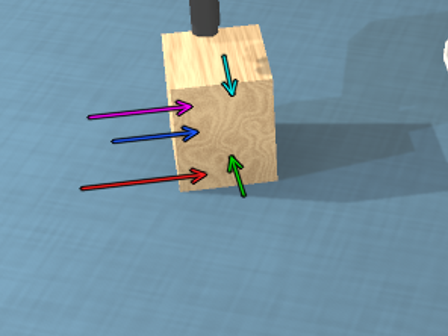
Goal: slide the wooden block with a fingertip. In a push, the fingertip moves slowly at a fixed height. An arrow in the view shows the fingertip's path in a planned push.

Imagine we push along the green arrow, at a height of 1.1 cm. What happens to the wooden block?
It slides along with almost no turn.
